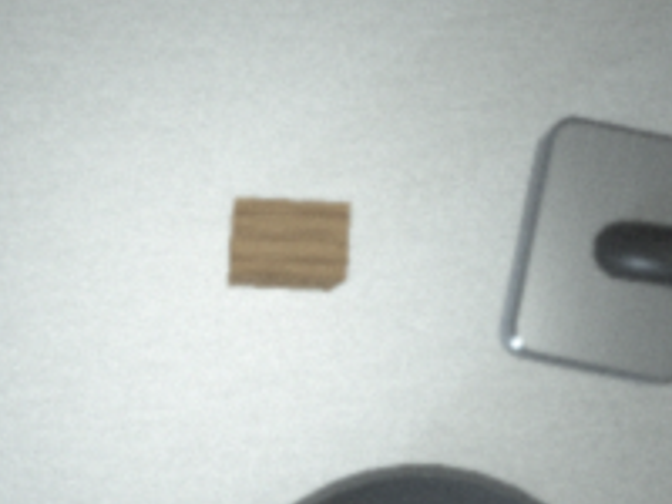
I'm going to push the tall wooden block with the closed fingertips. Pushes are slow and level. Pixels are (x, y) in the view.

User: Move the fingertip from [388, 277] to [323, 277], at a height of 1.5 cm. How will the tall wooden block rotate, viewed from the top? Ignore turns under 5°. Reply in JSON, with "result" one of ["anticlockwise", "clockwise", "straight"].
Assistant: {"result": "clockwise"}
